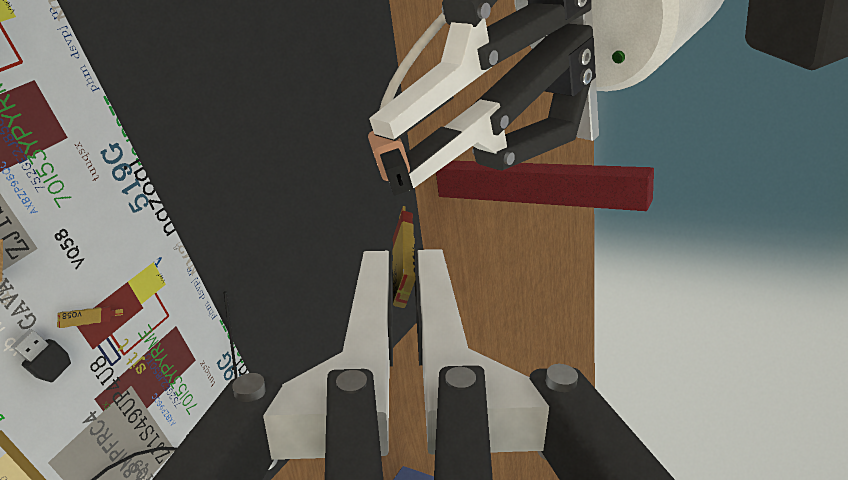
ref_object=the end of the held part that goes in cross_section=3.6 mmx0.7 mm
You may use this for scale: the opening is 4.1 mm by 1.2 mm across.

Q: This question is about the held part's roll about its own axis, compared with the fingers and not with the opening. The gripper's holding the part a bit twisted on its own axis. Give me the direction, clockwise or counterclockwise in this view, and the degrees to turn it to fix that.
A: Counterclockwise, 18°
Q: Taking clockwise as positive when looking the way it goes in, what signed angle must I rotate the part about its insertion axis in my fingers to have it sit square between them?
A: -18°
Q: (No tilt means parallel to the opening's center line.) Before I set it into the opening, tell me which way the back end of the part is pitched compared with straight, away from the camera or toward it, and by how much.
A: Toward the camera by 10°
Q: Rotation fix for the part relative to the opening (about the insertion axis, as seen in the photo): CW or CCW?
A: CCW
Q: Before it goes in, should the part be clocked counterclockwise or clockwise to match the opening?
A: counterclockwise
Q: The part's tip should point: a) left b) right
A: a
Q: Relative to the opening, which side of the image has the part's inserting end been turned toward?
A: Right
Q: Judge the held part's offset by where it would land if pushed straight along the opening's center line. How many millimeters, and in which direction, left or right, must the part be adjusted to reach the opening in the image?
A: 3 mm, right
